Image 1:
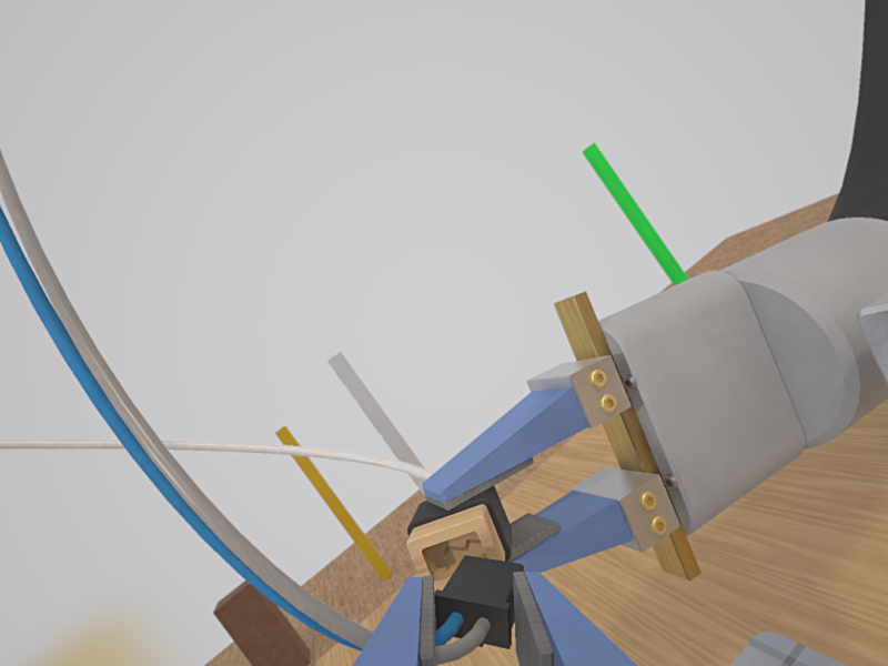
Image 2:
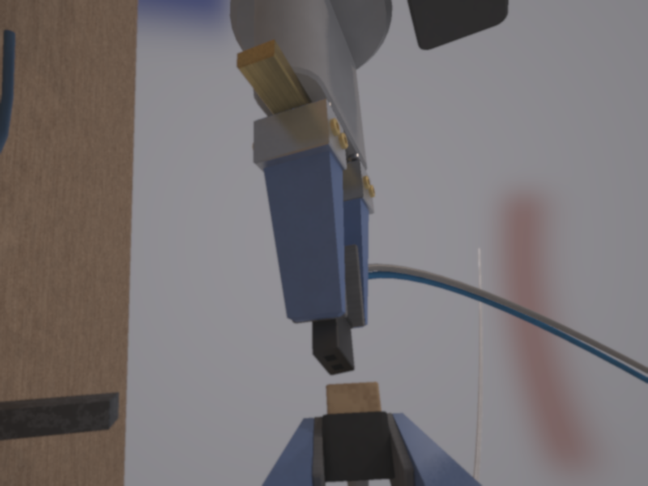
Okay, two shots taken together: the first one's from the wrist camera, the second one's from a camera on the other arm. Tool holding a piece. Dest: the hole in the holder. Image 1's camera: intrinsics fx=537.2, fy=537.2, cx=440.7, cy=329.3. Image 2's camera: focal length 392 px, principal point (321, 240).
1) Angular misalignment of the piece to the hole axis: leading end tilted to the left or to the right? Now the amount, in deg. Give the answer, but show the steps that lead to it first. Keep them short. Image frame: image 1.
Leading end at (494, 575)
10 mm back along its center line: (481, 600)
If it were straight, that would be at (492, 597)
The difference has a component of 10.0 px to the left
At about 4.56 px/mm, that's 10.0 / 4.56 = 2.2 mm
Its tail end leans asin(2.2 / 10) = 13° that way, so its leading end points to the right
Answer: Right, 13°

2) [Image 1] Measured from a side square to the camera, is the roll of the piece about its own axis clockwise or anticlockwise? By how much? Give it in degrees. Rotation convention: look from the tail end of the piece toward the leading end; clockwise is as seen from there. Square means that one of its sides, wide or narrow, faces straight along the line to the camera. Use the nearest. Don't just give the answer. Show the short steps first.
Across its leading end, its midline runs from (464, 570) to (524, 580)
Square to the camera, that would run from (467, 557) to (522, 593)
So it's rolled about 27° anticlockwise
Answer: Anticlockwise, 27°

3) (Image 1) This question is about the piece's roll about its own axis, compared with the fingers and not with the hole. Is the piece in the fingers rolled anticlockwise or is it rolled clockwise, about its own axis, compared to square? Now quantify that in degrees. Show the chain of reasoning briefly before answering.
Across its leading end, its midline runs from (464, 570) to (524, 580)
Square in the fingers, that would run from (464, 569) to (524, 581)
So it's rolled about 2° anticlockwise
Answer: Anticlockwise, 2°

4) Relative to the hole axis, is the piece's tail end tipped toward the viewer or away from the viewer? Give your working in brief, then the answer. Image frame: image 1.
Leading end at (494, 575)
10 mm back along its center line: (481, 600)
If it were straight, that would be at (492, 597)
The difference has a component of 5.5 px away from the viewer
At about 4.32 px/mm, that's 5.5 / 4.32 = 1.3 mm
Its tail end leans asin(1.3 / 10) = 7° that way, so its leading end points toward the viewer
Answer: Away

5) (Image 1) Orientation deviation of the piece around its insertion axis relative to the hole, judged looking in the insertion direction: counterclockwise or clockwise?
clockwise

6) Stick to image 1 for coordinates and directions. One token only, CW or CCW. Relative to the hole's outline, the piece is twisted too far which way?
CW

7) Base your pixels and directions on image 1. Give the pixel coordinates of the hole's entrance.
(454, 556)

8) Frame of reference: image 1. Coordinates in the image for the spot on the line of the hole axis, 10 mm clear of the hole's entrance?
(449, 576)

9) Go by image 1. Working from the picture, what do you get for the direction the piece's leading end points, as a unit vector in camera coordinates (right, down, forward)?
[0.38, -0.14, 0.92]

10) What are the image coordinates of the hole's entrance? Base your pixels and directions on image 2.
(350, 389)

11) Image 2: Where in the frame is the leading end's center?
(334, 362)

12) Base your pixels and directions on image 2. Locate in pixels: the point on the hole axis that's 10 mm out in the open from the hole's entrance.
(348, 357)

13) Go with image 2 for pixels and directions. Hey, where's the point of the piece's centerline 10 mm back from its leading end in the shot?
(332, 333)

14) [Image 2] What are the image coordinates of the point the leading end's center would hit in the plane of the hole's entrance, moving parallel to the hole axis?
(335, 384)

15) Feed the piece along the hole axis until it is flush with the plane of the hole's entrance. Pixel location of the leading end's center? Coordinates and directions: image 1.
(495, 562)

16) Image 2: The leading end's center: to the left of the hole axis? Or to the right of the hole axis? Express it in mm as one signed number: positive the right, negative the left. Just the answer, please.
-4.4

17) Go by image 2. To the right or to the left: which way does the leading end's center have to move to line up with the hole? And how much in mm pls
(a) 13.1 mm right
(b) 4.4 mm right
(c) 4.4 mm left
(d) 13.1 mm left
b
